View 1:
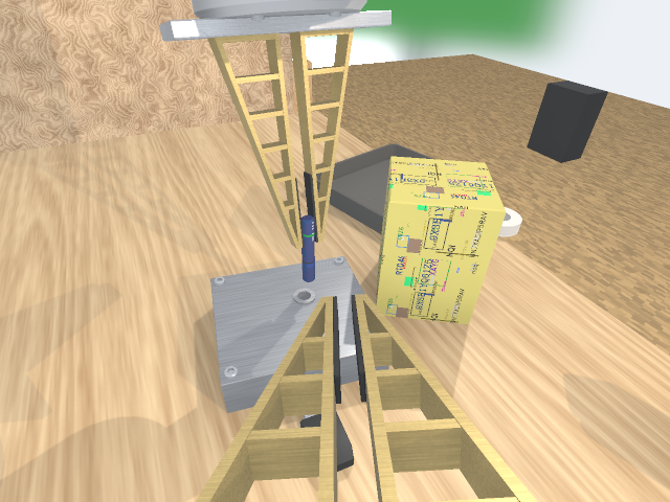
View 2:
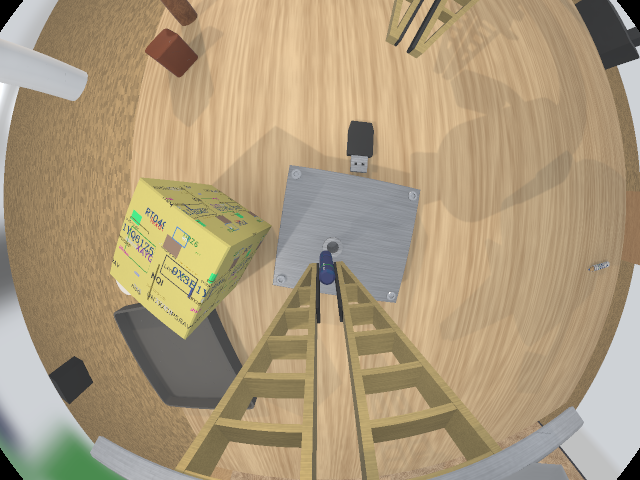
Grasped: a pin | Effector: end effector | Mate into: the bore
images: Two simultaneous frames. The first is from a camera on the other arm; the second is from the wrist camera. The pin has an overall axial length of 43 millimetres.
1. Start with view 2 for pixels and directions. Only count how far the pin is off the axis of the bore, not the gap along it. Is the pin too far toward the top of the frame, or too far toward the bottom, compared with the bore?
Too far toward the bottom
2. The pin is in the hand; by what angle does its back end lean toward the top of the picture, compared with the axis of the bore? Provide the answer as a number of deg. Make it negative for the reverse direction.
0
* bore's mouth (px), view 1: [304, 295]
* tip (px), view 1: [308, 279]
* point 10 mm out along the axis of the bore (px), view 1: [303, 282]
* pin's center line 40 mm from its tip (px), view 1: [307, 222]
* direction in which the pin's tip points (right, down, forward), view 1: [-0.02, 0.79, 0.61]
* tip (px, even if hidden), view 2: [325, 255]
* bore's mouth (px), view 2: [332, 247]
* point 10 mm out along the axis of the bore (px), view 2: [333, 250]
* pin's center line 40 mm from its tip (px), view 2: [327, 275]
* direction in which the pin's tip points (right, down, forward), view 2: [0.01, -0.16, 0.99]
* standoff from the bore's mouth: 8 mm
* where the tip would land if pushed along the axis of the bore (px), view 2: [325, 253]
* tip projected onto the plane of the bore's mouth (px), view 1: [309, 289]
